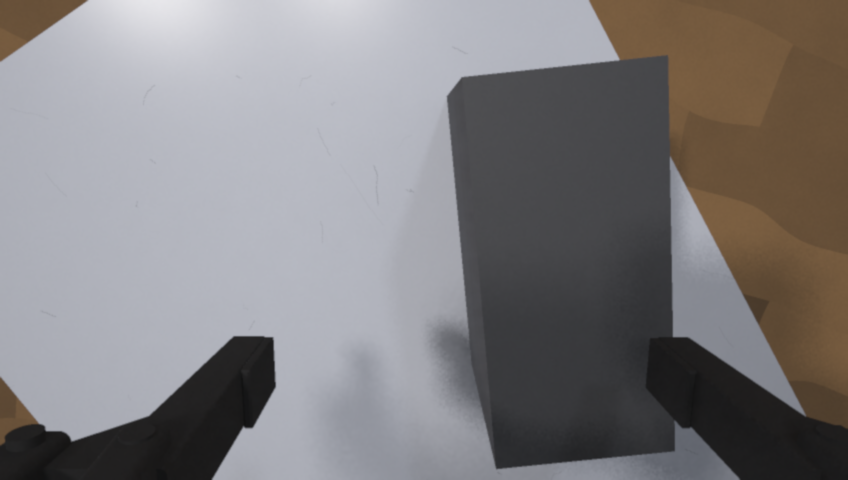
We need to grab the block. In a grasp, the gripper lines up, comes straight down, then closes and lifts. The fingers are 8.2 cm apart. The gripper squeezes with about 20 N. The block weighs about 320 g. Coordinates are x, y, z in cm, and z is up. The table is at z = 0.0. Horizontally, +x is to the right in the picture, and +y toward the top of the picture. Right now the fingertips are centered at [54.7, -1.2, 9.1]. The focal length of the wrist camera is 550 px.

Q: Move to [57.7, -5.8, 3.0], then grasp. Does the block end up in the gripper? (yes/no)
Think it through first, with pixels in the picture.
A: Open fingertips: [413, 411] and [649, 411]
Their height above the table: 3.0 cm
Way in: clear.
The fingers overlap it by 4.0 cm from their tips.
They only catch its edge, so the first finger pushes it aside.
Answer: no

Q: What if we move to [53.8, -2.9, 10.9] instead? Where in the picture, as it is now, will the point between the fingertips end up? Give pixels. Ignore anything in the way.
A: [421, 479]

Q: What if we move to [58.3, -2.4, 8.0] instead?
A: [604, 386]
